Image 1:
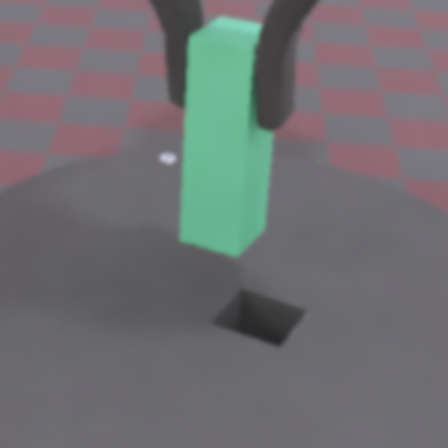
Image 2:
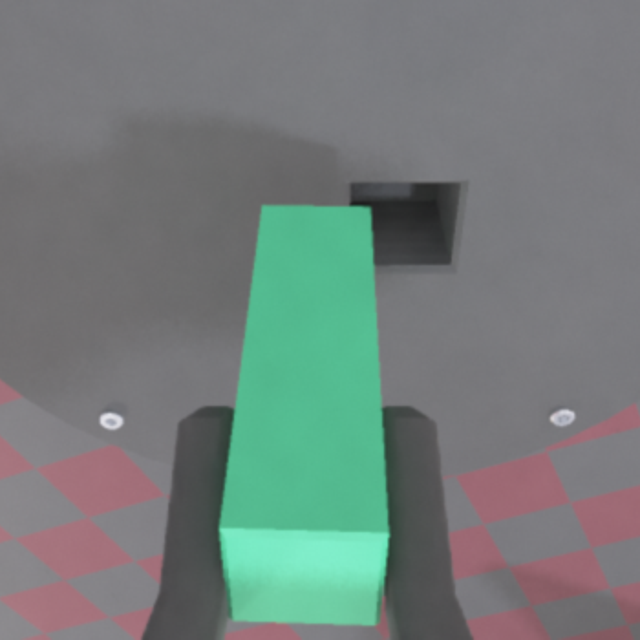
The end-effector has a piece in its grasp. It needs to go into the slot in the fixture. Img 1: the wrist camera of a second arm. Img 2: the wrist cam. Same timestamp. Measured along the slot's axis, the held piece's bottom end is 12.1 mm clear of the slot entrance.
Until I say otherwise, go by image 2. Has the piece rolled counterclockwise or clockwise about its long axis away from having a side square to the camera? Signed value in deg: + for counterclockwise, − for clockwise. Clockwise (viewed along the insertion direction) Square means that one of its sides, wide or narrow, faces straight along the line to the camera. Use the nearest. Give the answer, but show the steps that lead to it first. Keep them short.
Across its leading end, its midline runs from (267, 245) to (364, 247)
Square to the camera, that would run from (267, 244) to (364, 248)
So it's rolled about 1° counterclockwise
Answer: 1
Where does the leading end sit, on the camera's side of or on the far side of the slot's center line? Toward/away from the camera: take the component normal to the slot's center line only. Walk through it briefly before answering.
Image 2: leading end at (315, 246), slot at (403, 229)
Image 1: leading end at (222, 236), slot at (260, 313)
Let g be the gap along the axis, d the offset away from image 2's camera, and s the offset to the right in image 2
s ≈ -12.9 mm
In image 2 it looks 0.6 mm out along the axis: 0.64 g + 0.77 d + 0.06 s = 0.6
In image 1 it looks 16.3 mm out along the axis: 0.82 g - 0.56 d - 0.14 s = 16.3
Solving: g = 12.1 mm, d = -8.2 mm
Answer: Camera's side
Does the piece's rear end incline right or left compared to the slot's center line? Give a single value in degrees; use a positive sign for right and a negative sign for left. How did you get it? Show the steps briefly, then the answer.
Leading end at (315, 246)
30 mm back along its center line: (309, 420)
If it were straight, that would be at (319, 425)
The difference has a component of 8.5 px left
At about 9.23 px/mm, that's 8.5 / 9.23 = 0.9 mm
Its rear end leans asin(0.9 / 30) = 2° that way, so its leading end points right
Answer: -2
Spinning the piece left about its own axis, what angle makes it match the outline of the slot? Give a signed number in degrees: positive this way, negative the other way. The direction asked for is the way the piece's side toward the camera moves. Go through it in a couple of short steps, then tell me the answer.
Across its leading end, its midline runs from (267, 245) to (364, 247)
Matched to the slot, that would run from (267, 245) to (364, 246)
So it's rolled about 0°
Answer: 0
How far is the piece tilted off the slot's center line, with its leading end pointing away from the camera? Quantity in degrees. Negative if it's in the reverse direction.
2
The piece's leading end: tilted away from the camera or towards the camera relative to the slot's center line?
Away
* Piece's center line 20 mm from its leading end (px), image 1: (227, 156)
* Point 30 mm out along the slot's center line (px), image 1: (273, 196)
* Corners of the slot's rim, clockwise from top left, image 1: (241, 284), (308, 306), (279, 344), (210, 320)
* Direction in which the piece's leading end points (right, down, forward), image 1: [-0.02, 0.86, 0.50]
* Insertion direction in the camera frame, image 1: [-0.04, 0.84, 0.54]
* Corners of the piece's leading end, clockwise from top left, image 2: (266, 206), (366, 208), (362, 283), (269, 281)
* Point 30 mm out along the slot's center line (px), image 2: (426, 379)
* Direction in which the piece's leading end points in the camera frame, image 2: [0.03, -0.56, 0.83]
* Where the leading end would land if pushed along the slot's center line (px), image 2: (315, 194)
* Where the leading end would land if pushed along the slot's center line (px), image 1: (218, 281)
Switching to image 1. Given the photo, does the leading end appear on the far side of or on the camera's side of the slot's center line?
Far side
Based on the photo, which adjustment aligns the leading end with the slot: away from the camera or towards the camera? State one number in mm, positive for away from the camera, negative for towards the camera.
-11.4
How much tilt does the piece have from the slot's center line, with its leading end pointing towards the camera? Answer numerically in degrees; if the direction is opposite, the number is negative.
2
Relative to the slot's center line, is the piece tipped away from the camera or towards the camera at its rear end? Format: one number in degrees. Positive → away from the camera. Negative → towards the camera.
2
